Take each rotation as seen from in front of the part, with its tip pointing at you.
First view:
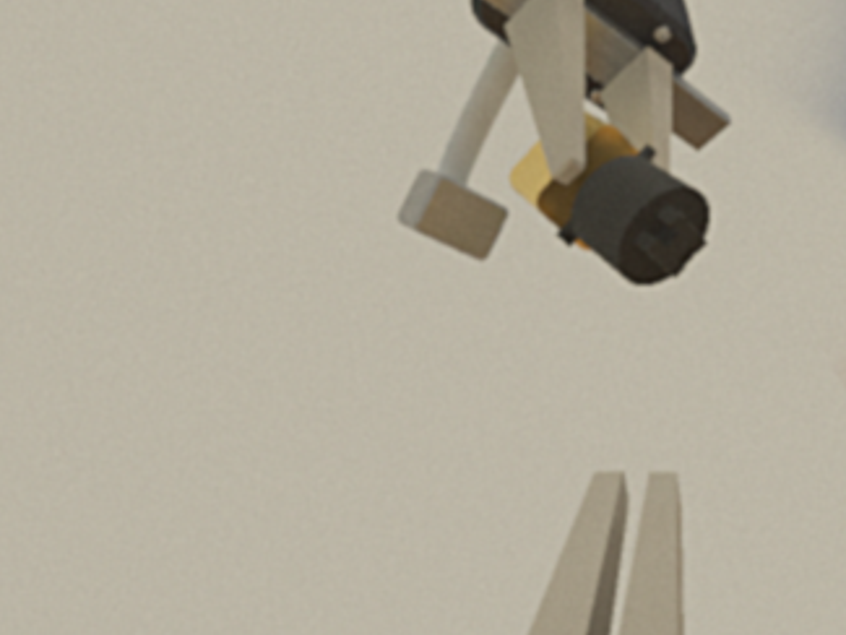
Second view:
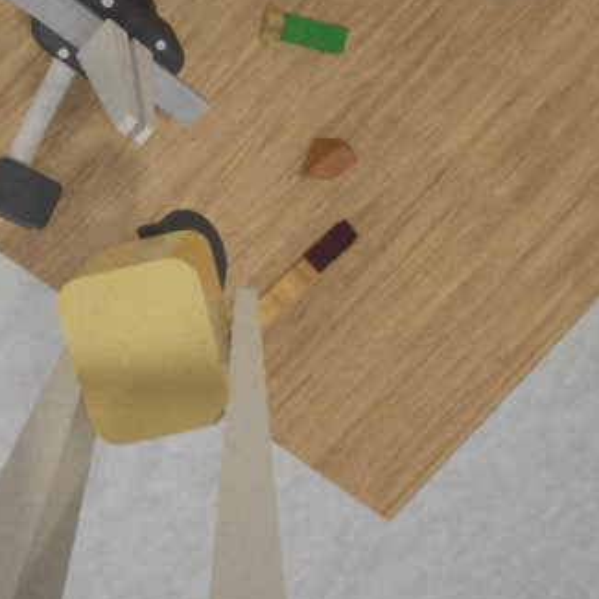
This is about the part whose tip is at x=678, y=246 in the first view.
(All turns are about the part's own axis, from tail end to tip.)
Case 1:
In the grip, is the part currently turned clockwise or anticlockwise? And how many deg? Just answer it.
clockwise, 12 deg
